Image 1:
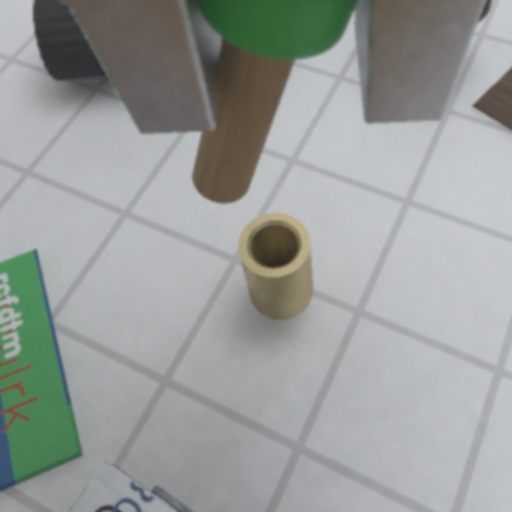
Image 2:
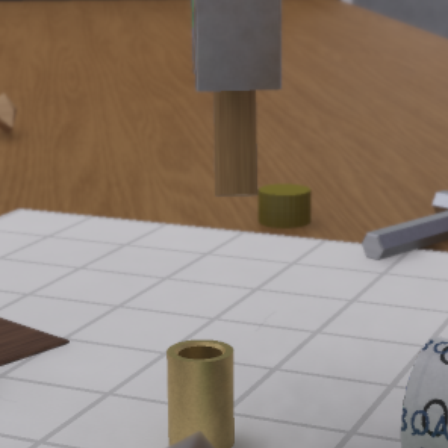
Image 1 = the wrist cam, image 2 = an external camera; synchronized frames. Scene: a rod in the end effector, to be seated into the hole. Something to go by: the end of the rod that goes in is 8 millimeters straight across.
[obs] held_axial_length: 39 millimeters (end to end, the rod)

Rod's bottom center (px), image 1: [221, 178]
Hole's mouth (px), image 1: [274, 243]
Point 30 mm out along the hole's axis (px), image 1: [258, 144]
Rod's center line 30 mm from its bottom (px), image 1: [268, 16]
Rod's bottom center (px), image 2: [236, 195]
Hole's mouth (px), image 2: [200, 350]
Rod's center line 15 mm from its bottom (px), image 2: [235, 115]
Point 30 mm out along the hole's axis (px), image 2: [198, 201]
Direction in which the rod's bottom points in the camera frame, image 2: [0.02, 1.00, -0.08]
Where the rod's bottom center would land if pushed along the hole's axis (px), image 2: [237, 358]
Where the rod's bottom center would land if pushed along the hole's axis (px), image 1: [246, 280]

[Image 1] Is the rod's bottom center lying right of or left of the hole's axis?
Left

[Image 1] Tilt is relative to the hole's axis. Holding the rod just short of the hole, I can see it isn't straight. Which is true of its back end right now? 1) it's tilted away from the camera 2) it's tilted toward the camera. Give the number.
2

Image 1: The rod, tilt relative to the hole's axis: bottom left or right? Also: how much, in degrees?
Left, 17°

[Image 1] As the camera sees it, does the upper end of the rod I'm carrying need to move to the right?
No

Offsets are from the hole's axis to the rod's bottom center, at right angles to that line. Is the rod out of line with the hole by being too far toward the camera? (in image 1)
Yes

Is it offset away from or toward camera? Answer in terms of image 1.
Toward

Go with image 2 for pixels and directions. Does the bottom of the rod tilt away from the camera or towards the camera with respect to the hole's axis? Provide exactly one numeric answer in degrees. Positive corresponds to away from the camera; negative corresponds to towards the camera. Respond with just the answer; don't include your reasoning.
-17

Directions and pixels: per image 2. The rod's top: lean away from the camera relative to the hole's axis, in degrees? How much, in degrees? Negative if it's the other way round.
17
